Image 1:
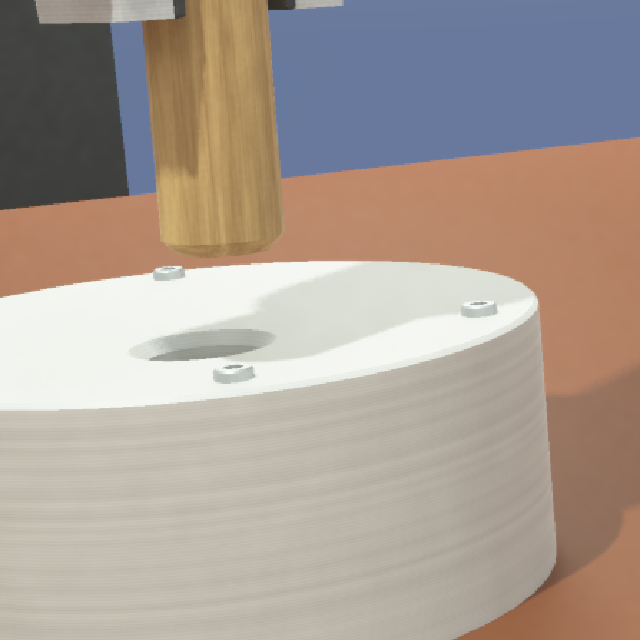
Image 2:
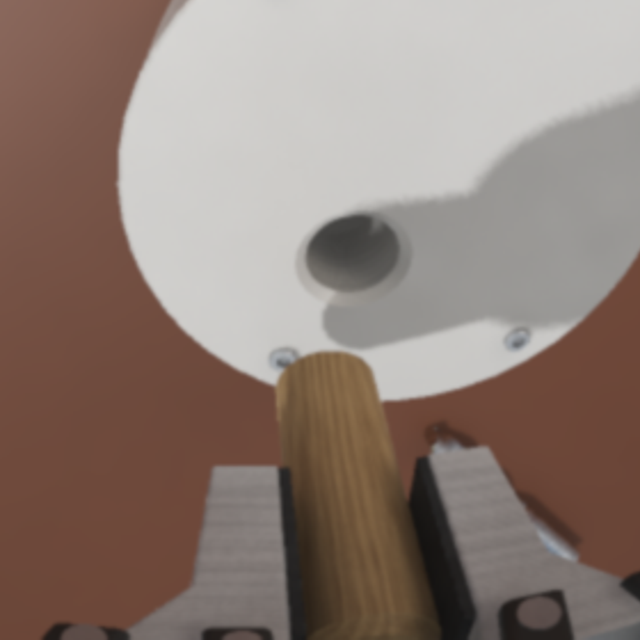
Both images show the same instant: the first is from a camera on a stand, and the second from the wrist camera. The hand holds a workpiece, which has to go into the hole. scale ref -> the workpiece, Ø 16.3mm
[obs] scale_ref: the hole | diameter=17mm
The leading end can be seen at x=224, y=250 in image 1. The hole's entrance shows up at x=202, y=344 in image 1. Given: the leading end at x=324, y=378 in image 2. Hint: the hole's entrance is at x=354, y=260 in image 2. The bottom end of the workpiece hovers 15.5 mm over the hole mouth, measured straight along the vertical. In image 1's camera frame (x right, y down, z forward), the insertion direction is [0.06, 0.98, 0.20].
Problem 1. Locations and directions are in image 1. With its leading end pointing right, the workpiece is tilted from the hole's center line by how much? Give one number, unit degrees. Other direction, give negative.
-1

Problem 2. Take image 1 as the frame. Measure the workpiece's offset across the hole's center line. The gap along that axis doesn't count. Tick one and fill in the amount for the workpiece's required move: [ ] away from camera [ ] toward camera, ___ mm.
Away from camera, 15.7 mm

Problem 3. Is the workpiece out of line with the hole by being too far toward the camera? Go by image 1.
Yes
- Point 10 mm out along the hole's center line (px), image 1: x=195, y=275
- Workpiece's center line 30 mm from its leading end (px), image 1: x=205, y=23
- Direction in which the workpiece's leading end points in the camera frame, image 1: [0.05, 0.98, 0.19]
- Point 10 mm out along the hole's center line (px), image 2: x=361, y=290
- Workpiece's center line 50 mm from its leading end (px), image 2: x=365, y=615
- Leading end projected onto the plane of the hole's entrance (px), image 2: x=317, y=327
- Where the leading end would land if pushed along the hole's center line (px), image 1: x=236, y=363

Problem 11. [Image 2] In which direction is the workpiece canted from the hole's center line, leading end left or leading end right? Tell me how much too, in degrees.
Left, 1°
